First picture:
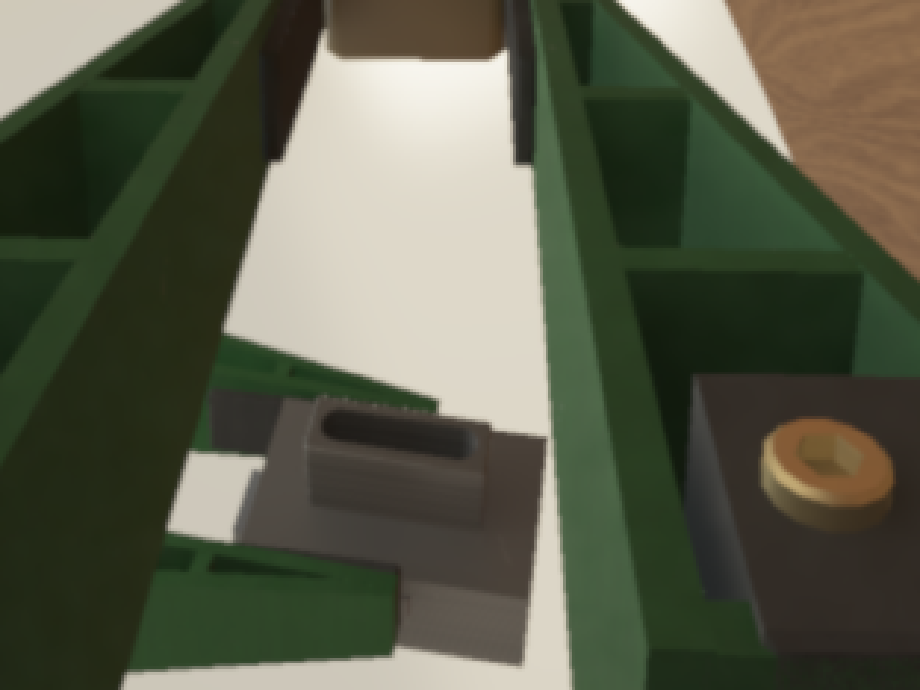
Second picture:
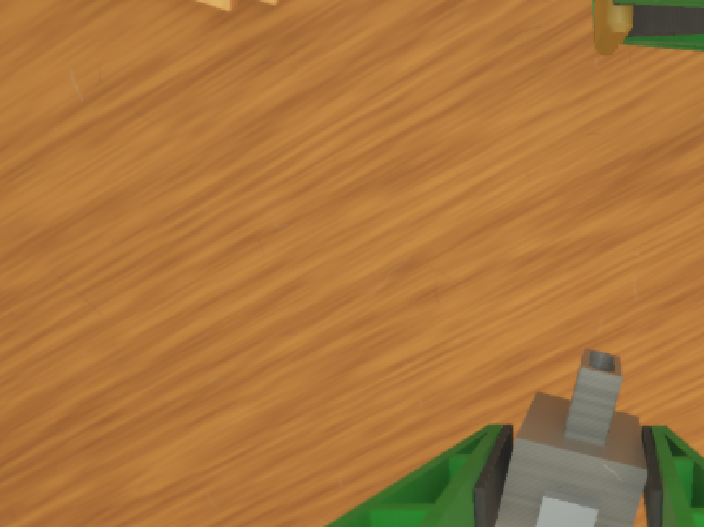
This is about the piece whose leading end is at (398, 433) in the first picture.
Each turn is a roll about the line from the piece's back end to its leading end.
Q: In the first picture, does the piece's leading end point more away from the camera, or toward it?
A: Toward
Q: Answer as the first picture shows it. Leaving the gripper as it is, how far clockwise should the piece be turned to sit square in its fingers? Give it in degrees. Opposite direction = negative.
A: 0
